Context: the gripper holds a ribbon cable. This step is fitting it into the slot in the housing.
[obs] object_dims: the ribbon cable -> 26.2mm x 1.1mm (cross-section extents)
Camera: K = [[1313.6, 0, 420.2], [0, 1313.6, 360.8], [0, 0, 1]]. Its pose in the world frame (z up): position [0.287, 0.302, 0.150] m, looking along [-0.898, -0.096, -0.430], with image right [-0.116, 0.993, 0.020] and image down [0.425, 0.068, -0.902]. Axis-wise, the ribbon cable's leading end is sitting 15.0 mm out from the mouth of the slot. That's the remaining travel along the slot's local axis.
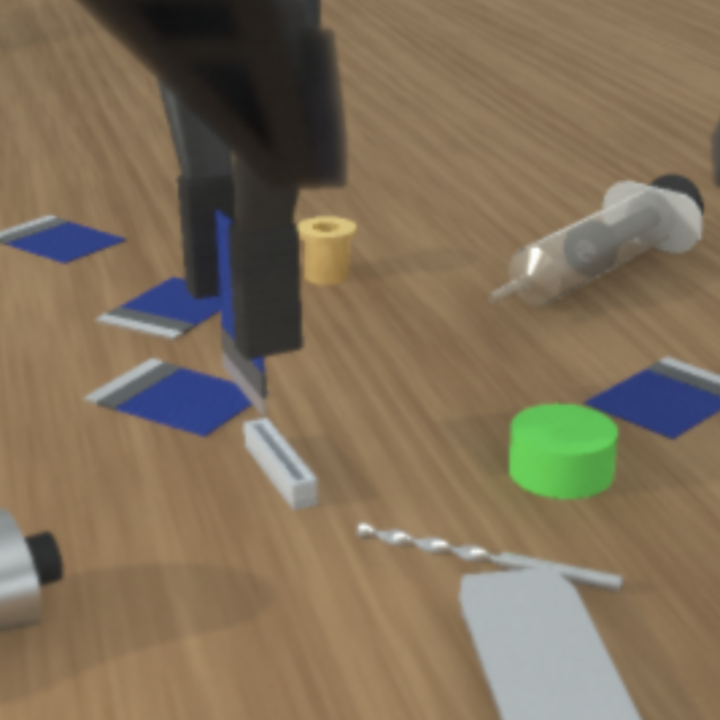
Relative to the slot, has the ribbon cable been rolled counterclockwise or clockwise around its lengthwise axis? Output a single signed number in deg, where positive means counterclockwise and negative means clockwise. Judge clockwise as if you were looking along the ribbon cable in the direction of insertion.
0
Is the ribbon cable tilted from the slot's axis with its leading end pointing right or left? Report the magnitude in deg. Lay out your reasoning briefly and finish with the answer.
Leading end at [244, 389]
10 mm back along its center line: [242, 347]
If it were straight, that would be at [242, 347]
The difference has a component of 0.0 px right
At about 4.72 px/mm, that's 0.0 / 4.72 = 0.0 mm
Its rear end leans asin(0.0 / 10) = 0° that way
Final answer: 0 degrees
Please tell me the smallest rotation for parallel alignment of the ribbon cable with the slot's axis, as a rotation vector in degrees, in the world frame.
[0, 0, 0]
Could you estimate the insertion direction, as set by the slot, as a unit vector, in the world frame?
[0.00, 0.00, -1.00]
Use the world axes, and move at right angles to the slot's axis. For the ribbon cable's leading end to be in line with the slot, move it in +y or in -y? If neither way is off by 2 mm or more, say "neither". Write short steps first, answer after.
Move right ≈ 7.1 mm, along [-0.24, 0.97, 0.00]
Move away from the camera ≈ -0.6 mm, along [-0.97, -0.24, 0.00]
y: 7.1 × 0.97 + -0.6 × -0.24 = 7.0 mm
Final answer: +y
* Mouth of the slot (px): [279, 450]
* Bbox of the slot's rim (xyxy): [252, 422, 307, 480]
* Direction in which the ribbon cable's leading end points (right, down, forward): [-0.02, 0.90, 0.43]
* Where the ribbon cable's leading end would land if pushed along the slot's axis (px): [246, 450]
